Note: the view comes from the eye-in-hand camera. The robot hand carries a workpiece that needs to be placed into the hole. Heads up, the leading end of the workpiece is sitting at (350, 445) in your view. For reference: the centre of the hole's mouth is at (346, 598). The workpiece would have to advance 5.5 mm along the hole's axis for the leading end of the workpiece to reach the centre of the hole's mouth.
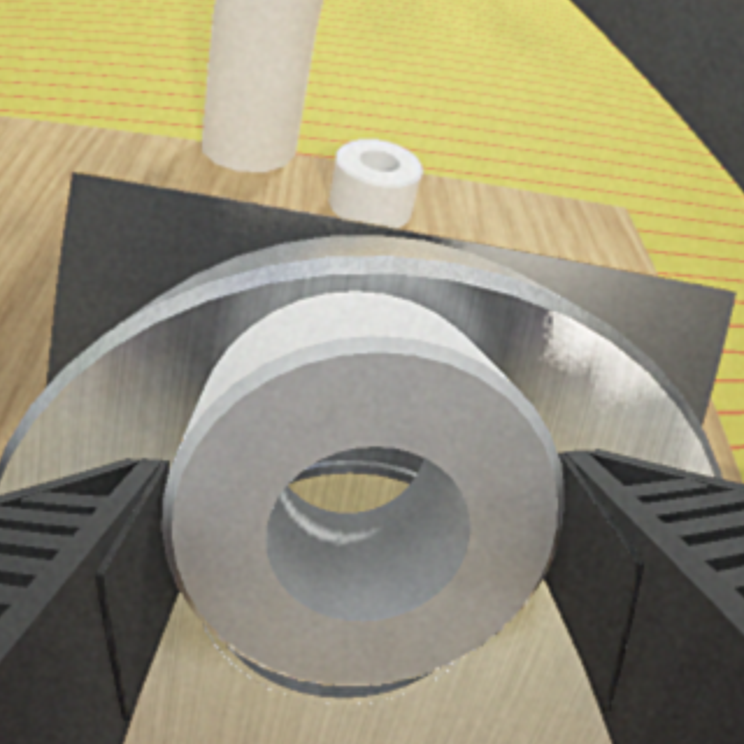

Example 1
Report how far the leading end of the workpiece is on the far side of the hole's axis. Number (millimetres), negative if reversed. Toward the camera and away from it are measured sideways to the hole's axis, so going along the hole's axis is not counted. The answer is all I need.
-25
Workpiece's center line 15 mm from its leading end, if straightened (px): (353, 502)
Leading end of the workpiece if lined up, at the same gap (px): (346, 621)
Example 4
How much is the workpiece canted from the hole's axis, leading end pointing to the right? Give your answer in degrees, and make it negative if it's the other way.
-3
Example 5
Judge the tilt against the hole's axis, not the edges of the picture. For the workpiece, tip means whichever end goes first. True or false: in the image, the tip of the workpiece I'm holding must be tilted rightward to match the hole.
True
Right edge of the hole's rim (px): (486, 588)
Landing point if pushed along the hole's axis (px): (350, 428)
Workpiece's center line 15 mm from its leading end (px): (361, 502)
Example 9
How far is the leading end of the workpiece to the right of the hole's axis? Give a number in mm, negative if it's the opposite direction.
1
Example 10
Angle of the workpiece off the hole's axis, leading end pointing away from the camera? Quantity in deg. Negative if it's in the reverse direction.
0
